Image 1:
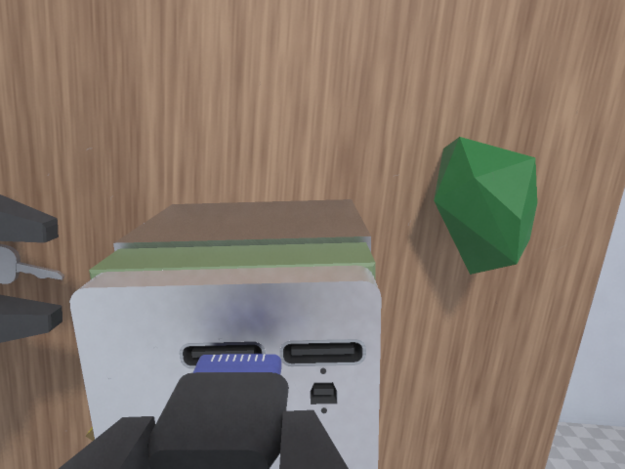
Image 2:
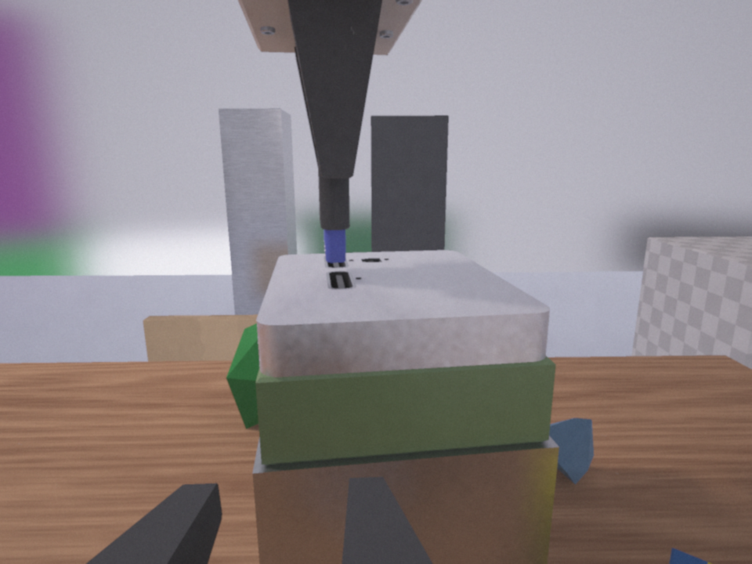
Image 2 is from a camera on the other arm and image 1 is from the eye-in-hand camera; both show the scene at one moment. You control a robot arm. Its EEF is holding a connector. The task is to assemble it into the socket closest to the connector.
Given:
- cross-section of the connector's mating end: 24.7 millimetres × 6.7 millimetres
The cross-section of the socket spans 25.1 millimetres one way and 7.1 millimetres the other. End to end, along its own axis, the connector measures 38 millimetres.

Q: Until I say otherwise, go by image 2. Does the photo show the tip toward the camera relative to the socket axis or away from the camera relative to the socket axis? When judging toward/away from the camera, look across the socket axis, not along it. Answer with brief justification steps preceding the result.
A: Image 2: tip at [334, 254], socket at [340, 279]
Image 1: tip at [240, 363], socket at [222, 355]
Let g be the gap along the axis, d the offset away from image 2's camera, and s the offset to the right in image 2
s ≈ -1.8 mm
In image 2 it looks 8.8 mm out along the axis: 0.97 g + 0.24 d = 8.8
In image 1 it looks 5.9 mm across the axis (right is positive): 0.95 d + 0.32 s = 5.9
Solving: g = 7.4 mm, d = 6.8 mm
So: away
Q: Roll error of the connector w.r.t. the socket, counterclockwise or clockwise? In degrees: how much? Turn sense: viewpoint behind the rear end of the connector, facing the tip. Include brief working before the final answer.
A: Across its tip, its midline runs from [325, 255] to [344, 254]
Matched to the socket, that would run from [325, 255] to [344, 254]
So it's rolled about 0°
So: 0°
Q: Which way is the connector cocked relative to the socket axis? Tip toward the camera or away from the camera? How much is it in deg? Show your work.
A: If it were straight, the connector would be seen about 79° from end-on
It's seen about 78° from end-on
Its rear end leans 79 - 78 = 1° toward the camera, so its tip points away from the camera
So: away, 1°
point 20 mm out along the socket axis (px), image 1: [208, 395]
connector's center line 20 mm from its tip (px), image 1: [226, 408]
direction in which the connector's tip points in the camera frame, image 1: [0.03, -0.26, 0.96]
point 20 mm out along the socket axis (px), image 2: [338, 221]
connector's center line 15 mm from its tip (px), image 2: [333, 212]
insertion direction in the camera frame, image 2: [0.00, 0.97, 0.24]
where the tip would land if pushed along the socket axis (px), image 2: [335, 275]
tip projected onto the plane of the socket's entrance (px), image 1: [243, 350]
